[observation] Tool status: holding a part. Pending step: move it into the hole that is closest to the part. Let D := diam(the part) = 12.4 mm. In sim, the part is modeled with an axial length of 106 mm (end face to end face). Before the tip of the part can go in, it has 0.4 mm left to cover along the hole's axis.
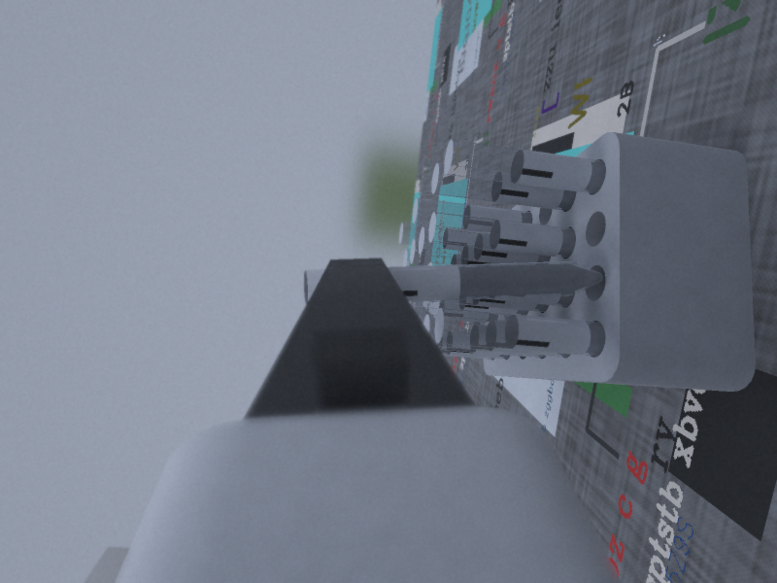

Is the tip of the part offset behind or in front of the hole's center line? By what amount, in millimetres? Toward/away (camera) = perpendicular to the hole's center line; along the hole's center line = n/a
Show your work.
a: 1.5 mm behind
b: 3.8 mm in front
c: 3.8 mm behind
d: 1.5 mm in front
Tip at [600, 277], hole at [595, 283]
Gap along the axis ≈ 0.4 mm
Pushed straight in, it lands at [601, 277]
Its miss has a component of 5.8 px toward the viewer
Scale that way ≈ 1.53 px/mm
Offset = 5.8 / 1.53 = 3.8 mm
Answer: b

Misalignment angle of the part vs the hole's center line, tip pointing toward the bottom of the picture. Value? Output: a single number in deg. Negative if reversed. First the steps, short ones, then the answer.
Tip at [600, 277]
50 mm back along its center line: [464, 282]
If it were straight, that would be at [467, 263]
The difference has a component of 19.1 px toward the bottom of the picture
At about 2.85 px/mm, that's 19.1 / 2.85 = 6.7 mm
Its rear end leans asin(6.7 / 50) = 8° that way, so its tip points toward the top of the picture
Answer: -8

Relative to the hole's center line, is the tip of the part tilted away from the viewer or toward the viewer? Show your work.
Tip at [600, 277]
50 mm back along its center line: [464, 282]
If it were straight, that would be at [467, 263]
The difference has a component of 2.2 px away from the viewer
At about 0.81 px/mm, that's 2.2 / 0.81 = 2.7 mm
Its rear end leans asin(2.7 / 50) = 3° that way, so its tip points toward the viewer
Answer: toward
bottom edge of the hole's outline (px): [592, 300]
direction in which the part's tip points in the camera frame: [1.00, -0.04, 0.07]
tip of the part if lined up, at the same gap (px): [594, 283]
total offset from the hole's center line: 4.4 mm
